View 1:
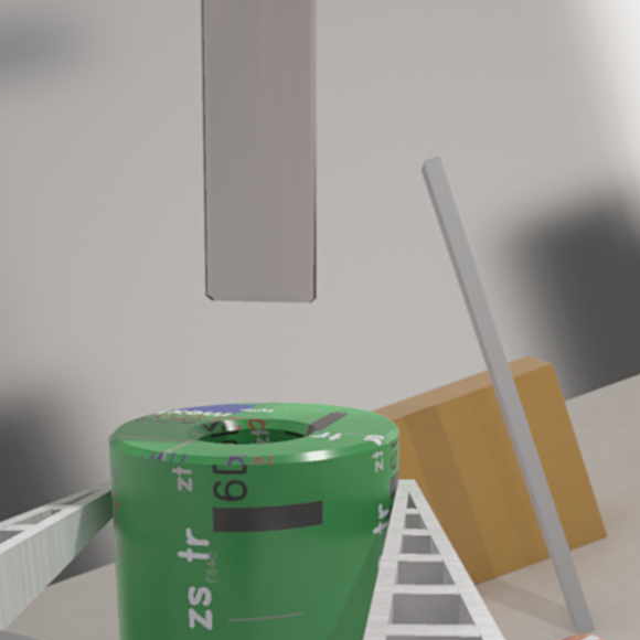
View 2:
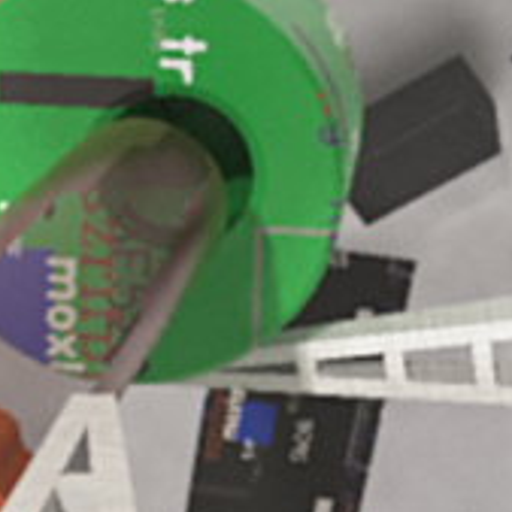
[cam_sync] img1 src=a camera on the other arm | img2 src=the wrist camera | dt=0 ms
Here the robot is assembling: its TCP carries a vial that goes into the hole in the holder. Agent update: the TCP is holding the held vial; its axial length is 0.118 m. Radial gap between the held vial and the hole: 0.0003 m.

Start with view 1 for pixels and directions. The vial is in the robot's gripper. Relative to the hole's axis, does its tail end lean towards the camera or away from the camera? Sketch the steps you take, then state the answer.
If it were straight, the vial would be seen about 88° from end-on
It's seen about 90° from end-on
Its tail end leans 90 - 88 = 2° away from the camera, so its leading end points towards the camera
So: away

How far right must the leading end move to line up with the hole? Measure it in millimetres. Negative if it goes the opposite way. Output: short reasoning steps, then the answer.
Leading end at [261, 301], hole at [252, 430]
Gap along the axis ≈ 28.3 mm
Pushed straight in, it lands at [264, 431]
Its miss has a component of 11.9 px right
Scale that way ≈ 4.67 px/mm
Offset = 11.9 / 4.67 = 2.5 mm
So: -2.5

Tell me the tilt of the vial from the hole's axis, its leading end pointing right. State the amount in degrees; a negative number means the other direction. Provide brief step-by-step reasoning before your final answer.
Leading end at [261, 301]
50 mm back along its center line: [260, 56]
If it were straight, that would be at [257, 53]
The difference has a component of 3.3 px right
At about 5.05 px/mm, that's 3.3 / 5.05 = 0.7 mm
Its tail end leans asin(0.7 / 50) = 1° that way, so its leading end points left
So: -1
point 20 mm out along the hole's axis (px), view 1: [250, 339]
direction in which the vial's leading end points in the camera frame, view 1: [-0.02, 0.99, 0.12]
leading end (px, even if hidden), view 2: [141, 202]
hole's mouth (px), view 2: [172, 176]
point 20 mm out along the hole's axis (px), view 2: [151, 207]
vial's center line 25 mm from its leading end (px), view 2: [101, 249]
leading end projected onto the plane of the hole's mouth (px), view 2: [171, 158]

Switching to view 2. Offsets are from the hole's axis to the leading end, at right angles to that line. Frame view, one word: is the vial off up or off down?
up

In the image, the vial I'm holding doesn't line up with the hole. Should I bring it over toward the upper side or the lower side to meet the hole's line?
lower
